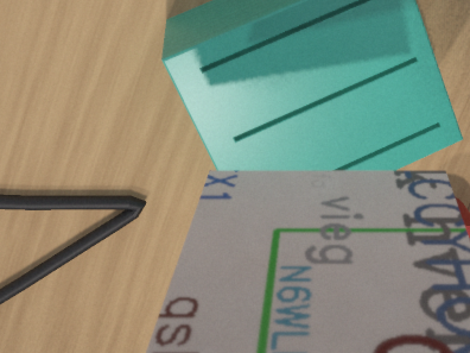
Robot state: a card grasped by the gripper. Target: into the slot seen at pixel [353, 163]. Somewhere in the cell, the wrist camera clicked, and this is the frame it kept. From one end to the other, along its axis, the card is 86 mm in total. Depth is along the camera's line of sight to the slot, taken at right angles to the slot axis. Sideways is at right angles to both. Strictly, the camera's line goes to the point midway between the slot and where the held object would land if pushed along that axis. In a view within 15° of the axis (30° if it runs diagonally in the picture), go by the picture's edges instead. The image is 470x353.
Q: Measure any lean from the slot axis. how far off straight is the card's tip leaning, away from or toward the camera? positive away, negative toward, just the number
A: +5.0°
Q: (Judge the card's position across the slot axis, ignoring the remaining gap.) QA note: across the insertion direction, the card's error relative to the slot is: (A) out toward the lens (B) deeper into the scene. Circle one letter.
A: A
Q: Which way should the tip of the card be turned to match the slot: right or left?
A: Left
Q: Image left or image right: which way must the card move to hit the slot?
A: Image right
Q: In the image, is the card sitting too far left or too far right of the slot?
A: Left
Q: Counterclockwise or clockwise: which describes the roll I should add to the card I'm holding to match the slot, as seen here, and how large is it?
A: Counterclockwise, 20.8°.
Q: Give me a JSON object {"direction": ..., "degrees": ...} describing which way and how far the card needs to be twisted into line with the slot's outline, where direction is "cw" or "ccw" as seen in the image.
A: {"direction": "ccw", "degrees": 20.8}
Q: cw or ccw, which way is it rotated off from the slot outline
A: cw
